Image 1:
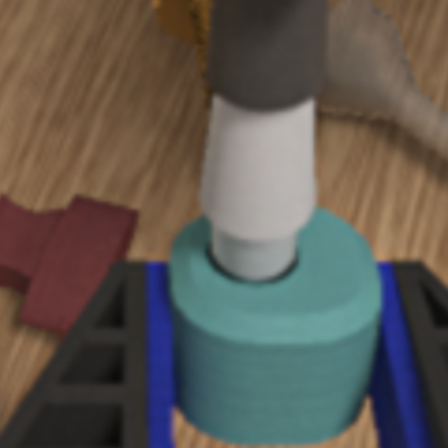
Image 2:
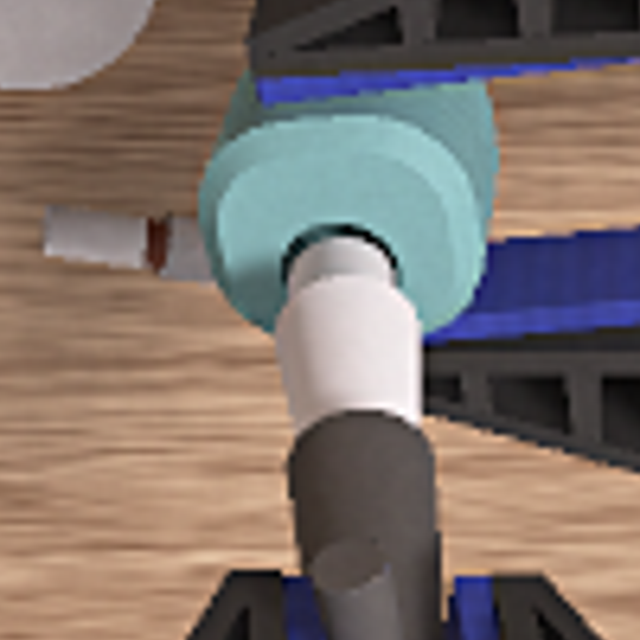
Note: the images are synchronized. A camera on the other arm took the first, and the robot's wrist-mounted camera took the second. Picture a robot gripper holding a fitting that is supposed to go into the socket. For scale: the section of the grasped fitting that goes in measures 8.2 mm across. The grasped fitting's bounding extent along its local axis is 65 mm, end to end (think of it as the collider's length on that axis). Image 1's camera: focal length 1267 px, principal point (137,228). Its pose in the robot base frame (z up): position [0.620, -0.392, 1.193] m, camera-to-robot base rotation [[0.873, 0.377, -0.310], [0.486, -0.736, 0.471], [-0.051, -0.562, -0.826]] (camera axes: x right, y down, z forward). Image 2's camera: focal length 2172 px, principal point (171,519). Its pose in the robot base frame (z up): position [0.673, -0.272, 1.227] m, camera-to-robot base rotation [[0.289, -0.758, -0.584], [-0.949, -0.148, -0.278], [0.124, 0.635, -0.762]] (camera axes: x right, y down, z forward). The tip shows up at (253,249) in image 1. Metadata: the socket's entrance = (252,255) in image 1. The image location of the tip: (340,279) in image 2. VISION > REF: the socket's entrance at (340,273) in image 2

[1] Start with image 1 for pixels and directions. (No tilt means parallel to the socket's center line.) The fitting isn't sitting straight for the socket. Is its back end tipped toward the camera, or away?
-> Toward

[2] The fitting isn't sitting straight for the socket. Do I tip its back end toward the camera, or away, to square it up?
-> Away

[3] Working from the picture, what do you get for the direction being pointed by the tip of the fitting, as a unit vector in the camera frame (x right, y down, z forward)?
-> [0.03, 0.66, 0.75]

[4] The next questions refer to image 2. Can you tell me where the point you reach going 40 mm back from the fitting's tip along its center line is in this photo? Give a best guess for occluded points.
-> (377,629)

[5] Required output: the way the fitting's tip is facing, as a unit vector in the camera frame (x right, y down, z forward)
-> [0.00, -0.64, 0.77]

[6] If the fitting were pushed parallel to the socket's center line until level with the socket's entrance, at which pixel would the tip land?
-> (342,273)

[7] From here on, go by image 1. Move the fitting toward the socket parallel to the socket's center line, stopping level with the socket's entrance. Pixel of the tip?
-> (253,256)

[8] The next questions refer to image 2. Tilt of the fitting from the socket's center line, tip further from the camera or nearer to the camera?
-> Further

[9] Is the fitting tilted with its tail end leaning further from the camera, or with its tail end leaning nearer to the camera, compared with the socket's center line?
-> Nearer

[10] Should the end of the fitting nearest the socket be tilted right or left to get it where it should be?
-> right

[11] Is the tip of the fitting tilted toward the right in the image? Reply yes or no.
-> no
